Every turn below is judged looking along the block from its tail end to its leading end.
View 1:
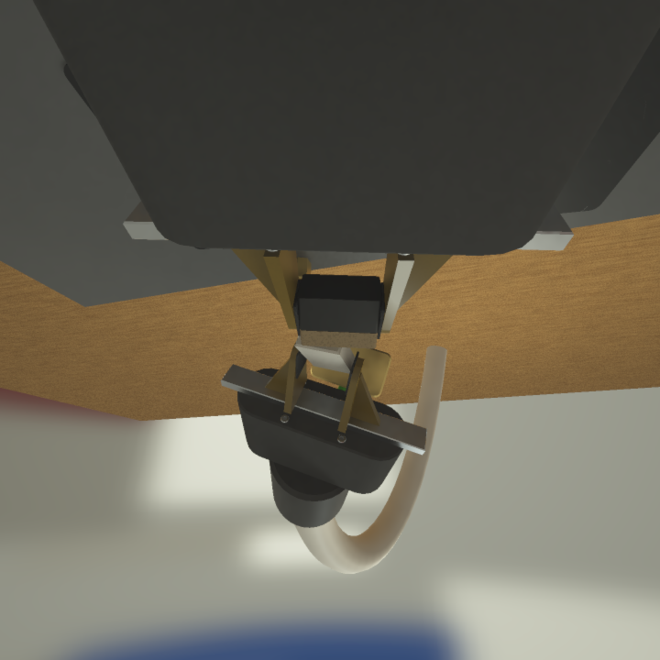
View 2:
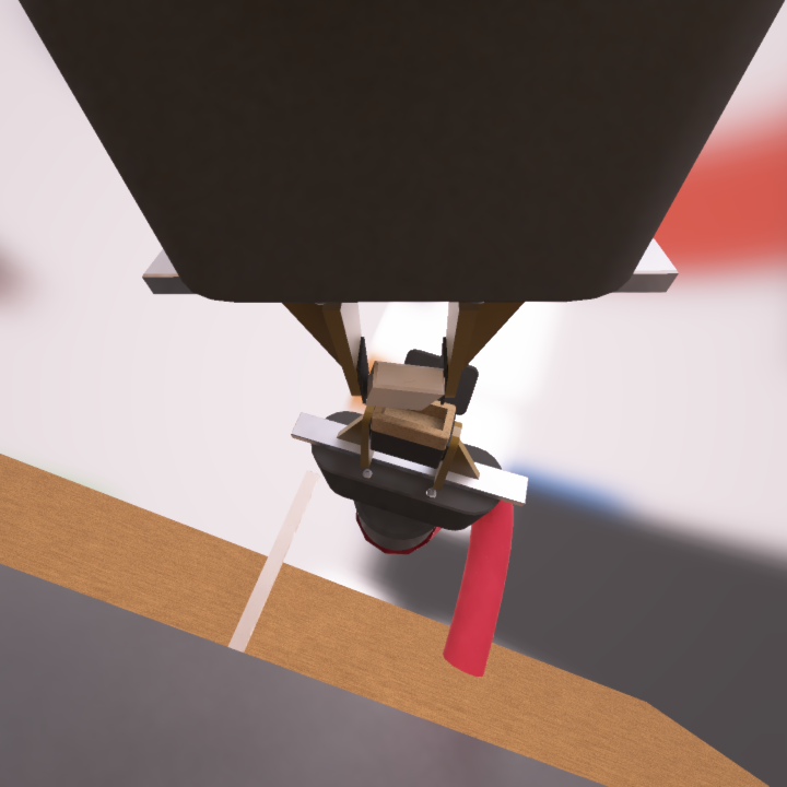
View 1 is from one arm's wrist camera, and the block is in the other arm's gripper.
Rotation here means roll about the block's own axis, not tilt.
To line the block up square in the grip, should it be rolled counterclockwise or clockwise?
counterclockwise
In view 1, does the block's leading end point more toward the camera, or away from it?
toward
